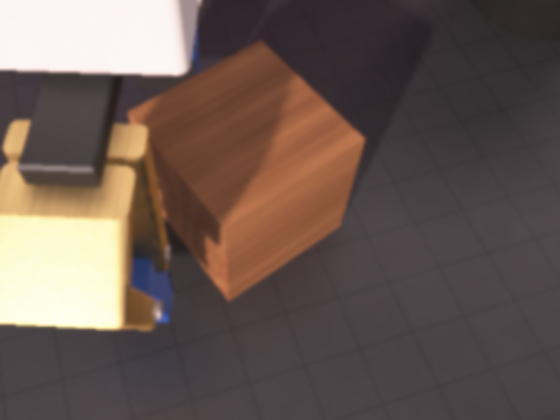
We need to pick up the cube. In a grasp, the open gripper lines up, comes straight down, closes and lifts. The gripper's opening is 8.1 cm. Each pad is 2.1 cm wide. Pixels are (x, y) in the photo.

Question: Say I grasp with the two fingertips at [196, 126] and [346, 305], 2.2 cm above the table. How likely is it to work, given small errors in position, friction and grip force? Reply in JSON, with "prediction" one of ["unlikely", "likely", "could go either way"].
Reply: {"prediction": "likely"}
